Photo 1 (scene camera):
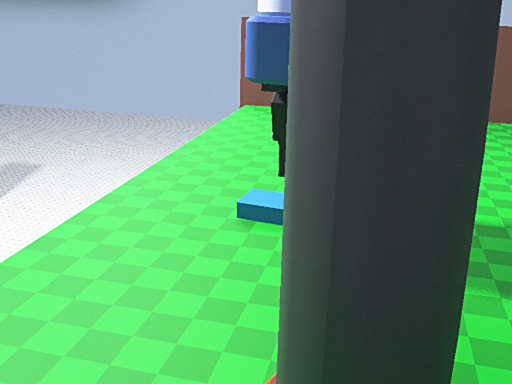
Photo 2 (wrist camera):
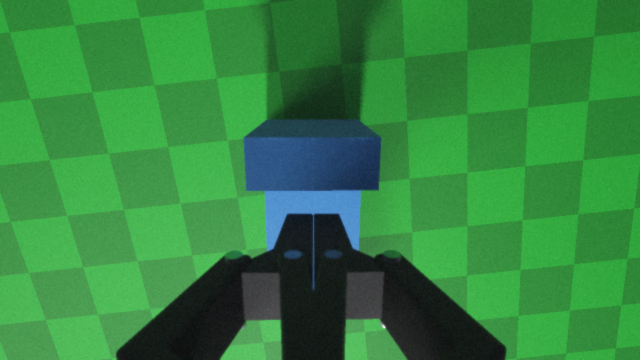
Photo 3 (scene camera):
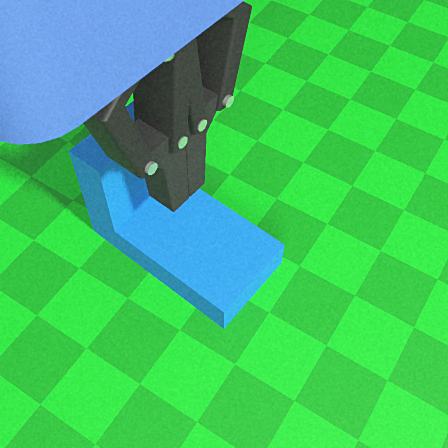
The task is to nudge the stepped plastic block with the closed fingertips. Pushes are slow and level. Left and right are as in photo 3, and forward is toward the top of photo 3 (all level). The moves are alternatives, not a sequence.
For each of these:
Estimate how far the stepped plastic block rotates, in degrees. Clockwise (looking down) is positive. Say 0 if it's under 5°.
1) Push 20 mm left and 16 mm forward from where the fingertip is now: 0
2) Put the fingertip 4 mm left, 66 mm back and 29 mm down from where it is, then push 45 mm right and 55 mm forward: -45
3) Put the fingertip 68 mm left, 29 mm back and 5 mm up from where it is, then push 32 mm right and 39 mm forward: 16
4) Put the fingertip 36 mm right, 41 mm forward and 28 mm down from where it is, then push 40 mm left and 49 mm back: 35
